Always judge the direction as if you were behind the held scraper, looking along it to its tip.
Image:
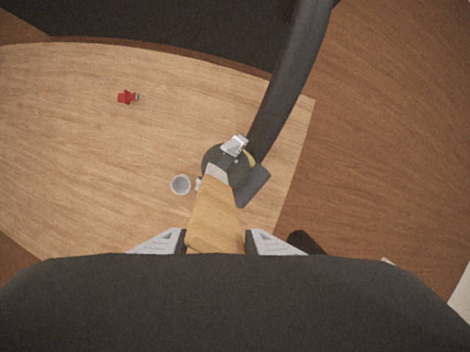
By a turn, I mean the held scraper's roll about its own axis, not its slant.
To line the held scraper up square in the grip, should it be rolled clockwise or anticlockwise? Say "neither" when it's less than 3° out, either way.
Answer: Anticlockwise
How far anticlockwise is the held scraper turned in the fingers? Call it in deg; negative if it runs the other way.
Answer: -31
